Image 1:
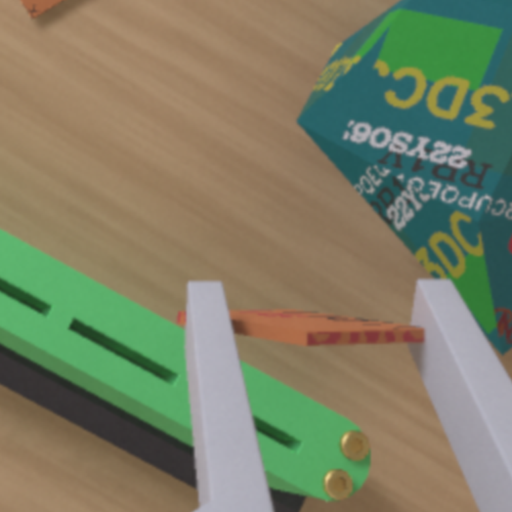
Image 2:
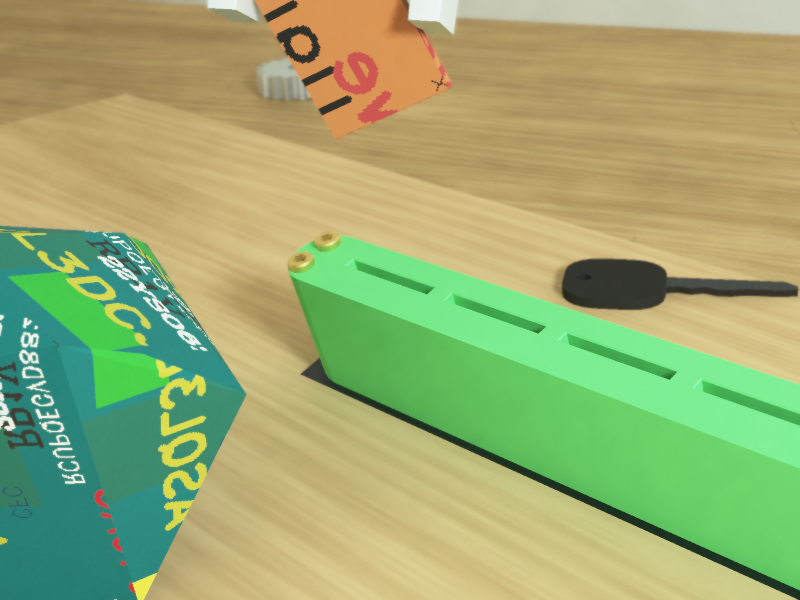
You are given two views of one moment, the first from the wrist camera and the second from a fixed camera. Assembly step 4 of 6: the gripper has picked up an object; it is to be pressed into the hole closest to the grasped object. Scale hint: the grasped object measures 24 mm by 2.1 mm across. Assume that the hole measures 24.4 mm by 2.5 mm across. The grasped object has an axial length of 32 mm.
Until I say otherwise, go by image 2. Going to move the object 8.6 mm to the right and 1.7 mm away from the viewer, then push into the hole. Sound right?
Not yet. Tilt the object's back end 14 degrees to the right and 14 degrees toward the viewer, pivoting on its leading end. Turn it 28 degrees clockwise, as seen from its back end. Then make that move, and slide it straight in.
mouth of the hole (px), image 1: [124, 351]
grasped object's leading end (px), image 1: [236, 316]
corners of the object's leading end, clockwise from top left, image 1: [177, 310], [293, 309], [293, 321], [176, 323]
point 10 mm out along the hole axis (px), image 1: [136, 350]
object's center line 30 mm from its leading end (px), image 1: [361, 335]
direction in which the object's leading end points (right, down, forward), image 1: [-0.49, 0.01, 0.87]
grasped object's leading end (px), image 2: [392, 112]
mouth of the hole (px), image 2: [493, 312]
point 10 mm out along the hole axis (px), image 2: [483, 271]
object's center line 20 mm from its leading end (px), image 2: [335, 11]
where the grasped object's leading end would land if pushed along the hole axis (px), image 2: [452, 328]
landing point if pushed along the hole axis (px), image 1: [159, 328]
